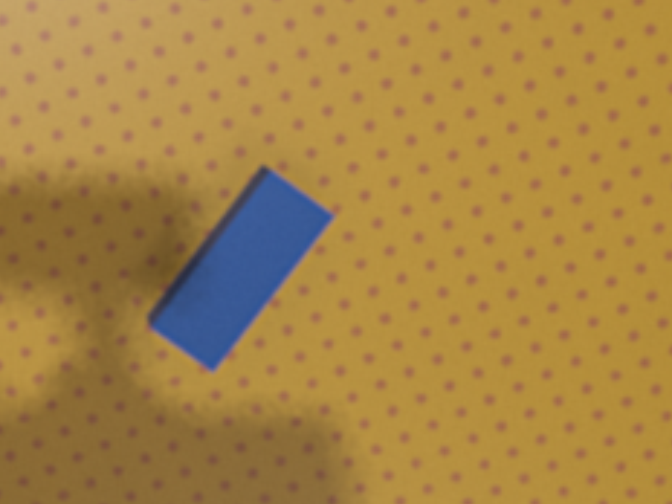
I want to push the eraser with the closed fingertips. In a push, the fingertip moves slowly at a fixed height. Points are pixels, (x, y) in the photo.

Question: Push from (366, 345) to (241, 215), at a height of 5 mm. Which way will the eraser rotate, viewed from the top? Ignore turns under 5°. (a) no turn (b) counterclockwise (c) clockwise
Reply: b
